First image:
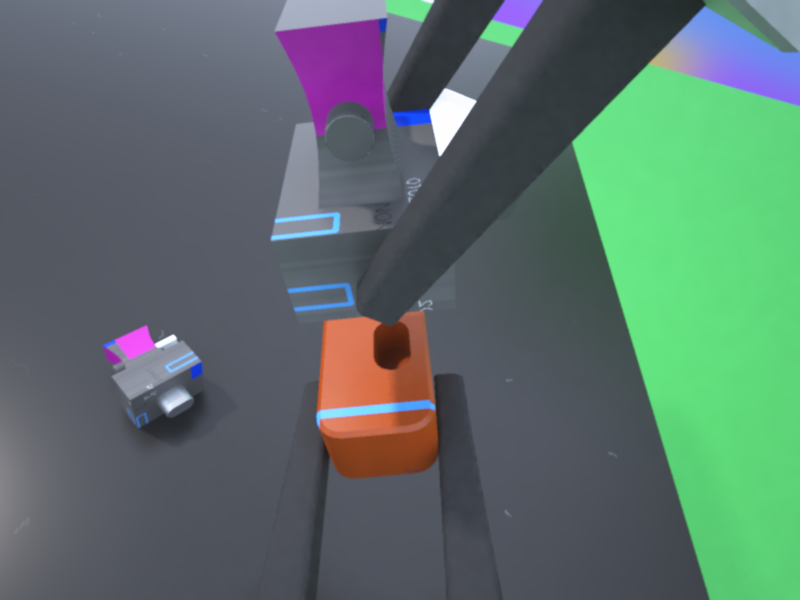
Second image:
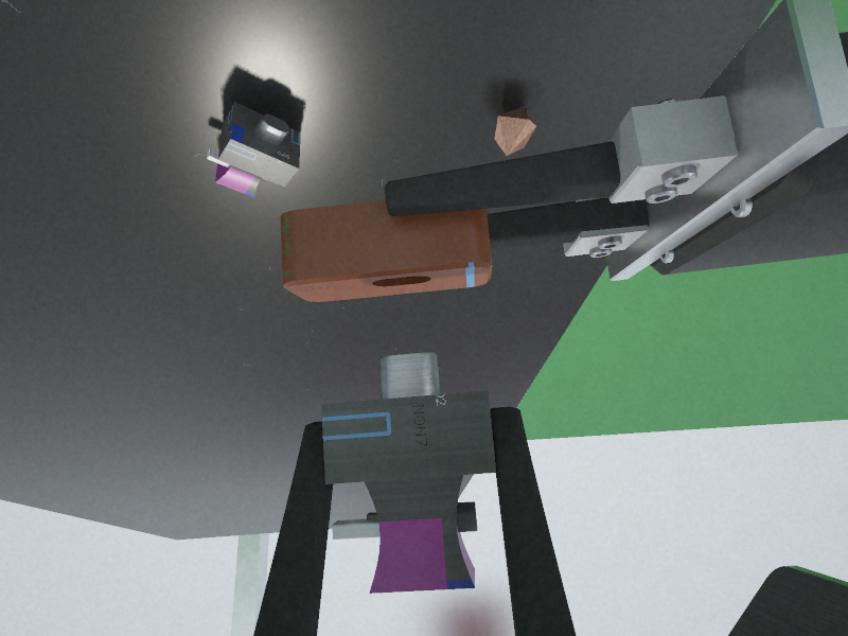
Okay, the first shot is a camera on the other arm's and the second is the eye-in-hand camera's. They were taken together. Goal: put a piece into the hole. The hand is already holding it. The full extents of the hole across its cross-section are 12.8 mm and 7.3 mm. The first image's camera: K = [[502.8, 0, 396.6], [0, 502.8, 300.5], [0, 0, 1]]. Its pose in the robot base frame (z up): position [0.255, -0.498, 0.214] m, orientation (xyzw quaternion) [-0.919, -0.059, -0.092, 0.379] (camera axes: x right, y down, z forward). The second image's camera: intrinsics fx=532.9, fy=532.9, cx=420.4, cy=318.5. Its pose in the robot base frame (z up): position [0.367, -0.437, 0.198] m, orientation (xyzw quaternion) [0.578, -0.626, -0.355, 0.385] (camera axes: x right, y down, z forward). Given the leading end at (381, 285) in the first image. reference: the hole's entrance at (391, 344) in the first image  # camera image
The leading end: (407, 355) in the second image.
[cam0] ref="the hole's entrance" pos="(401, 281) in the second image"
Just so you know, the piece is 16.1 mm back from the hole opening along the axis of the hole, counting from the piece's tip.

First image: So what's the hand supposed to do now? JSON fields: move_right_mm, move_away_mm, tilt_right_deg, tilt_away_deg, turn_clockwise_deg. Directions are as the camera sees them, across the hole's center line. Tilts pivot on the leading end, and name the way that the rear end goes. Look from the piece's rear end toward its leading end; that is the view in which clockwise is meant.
{"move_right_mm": 0.0, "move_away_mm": 0.0, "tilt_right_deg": 0, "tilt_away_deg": 0, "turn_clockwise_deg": 0}

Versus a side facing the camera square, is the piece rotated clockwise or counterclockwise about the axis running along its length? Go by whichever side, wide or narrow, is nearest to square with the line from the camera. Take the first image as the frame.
clockwise

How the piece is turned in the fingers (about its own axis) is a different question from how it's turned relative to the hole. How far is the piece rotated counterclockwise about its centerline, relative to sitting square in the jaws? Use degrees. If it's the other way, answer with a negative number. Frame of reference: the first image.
0

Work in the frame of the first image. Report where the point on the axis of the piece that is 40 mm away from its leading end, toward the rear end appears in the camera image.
(342, 43)

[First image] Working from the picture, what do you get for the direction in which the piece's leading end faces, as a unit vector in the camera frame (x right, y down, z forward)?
[0.10, 0.71, 0.70]

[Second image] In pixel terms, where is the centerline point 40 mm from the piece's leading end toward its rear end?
(422, 554)

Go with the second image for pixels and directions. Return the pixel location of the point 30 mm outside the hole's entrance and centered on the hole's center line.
(412, 422)

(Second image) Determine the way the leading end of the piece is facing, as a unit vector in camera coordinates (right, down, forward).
[-0.08, -0.98, 0.16]

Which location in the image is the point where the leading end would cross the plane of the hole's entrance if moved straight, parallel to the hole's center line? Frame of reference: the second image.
(401, 281)

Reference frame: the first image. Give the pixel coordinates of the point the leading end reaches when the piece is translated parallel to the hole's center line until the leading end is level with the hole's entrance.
(391, 344)
